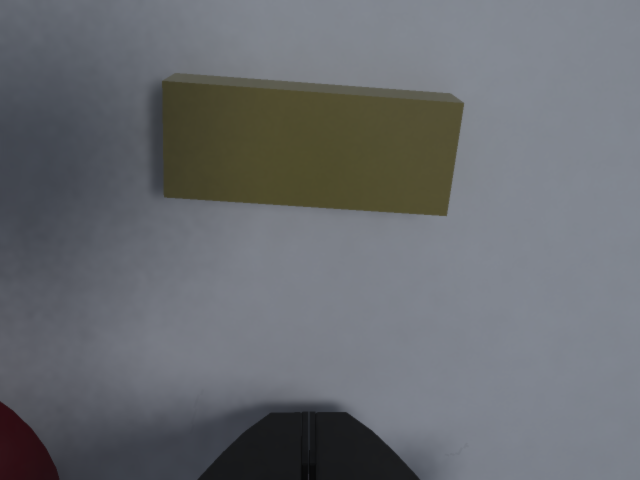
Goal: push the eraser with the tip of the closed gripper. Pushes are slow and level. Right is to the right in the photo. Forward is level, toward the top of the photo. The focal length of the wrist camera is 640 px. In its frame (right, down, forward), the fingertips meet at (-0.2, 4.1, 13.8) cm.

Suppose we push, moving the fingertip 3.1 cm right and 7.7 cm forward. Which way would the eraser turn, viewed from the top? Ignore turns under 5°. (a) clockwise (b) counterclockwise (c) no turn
b

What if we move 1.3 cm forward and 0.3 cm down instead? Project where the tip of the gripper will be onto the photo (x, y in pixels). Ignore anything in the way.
(308, 369)
